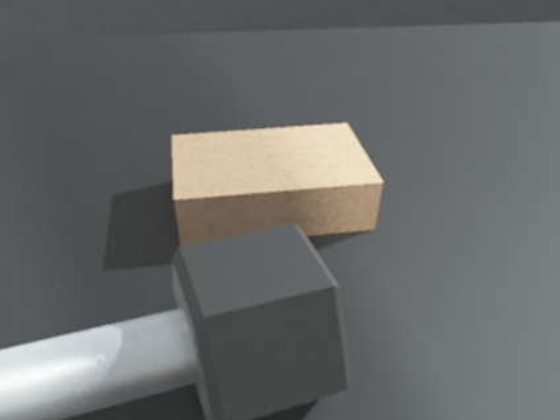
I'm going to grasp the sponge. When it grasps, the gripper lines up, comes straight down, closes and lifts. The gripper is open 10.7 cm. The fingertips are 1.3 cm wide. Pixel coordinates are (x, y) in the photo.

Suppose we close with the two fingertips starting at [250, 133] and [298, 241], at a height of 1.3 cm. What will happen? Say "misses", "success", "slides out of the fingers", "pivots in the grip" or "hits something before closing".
success
